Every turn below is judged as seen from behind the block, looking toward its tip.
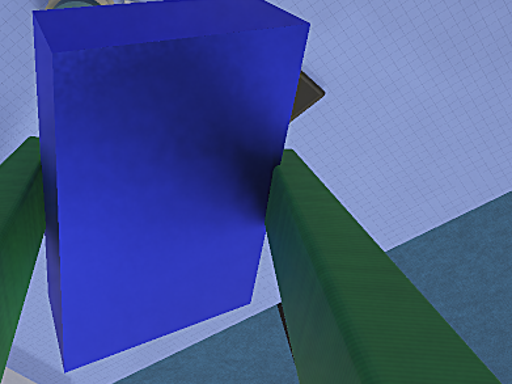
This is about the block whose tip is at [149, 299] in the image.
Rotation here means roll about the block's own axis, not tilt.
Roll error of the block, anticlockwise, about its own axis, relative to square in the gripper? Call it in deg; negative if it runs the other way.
25
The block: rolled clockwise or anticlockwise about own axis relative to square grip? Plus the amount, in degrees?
Anticlockwise, 25°
